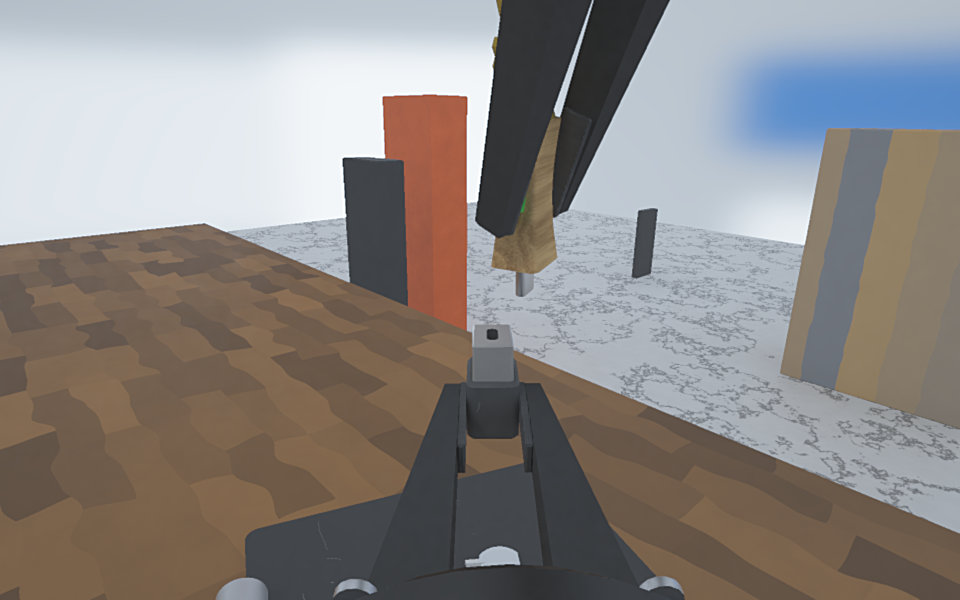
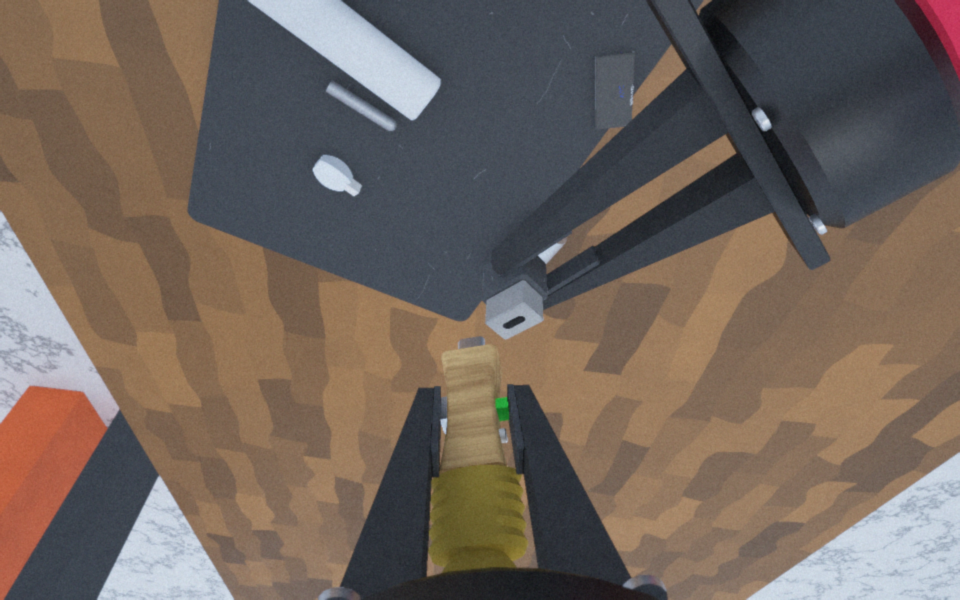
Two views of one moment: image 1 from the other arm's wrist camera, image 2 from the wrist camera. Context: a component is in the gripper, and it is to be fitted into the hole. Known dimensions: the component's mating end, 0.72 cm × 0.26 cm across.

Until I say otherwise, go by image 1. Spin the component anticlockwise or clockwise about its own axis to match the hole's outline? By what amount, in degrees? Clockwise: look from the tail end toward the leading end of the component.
29° anticlockwise
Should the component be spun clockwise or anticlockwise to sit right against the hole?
anticlockwise
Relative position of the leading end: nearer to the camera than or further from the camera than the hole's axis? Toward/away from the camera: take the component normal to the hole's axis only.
Further
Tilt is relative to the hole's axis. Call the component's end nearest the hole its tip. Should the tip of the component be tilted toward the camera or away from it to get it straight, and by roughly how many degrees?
Toward the camera, 5°
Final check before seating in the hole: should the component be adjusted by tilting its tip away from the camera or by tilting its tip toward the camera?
It should be adjusted by tilting its tip 5° toward the camera.
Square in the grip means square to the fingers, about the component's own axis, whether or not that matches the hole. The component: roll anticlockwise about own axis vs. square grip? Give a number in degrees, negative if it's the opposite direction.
11
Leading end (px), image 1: [524, 291]
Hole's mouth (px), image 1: [492, 334]
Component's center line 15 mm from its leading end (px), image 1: [524, 233]
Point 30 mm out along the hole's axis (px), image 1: [492, 209]
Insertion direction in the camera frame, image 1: [0.01, 0.95, 0.31]
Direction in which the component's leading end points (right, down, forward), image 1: [0.03, 0.92, 0.39]
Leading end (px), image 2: [471, 340]
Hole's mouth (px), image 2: [514, 322]
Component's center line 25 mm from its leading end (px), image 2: [474, 417]
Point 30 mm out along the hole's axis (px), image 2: [513, 413]
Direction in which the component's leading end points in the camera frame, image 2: [-0.03, -0.69, 0.73]
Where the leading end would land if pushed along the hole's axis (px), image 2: [473, 318]
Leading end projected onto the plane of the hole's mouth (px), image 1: [524, 322]
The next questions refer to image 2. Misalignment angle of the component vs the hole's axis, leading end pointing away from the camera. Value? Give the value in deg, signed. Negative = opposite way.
3
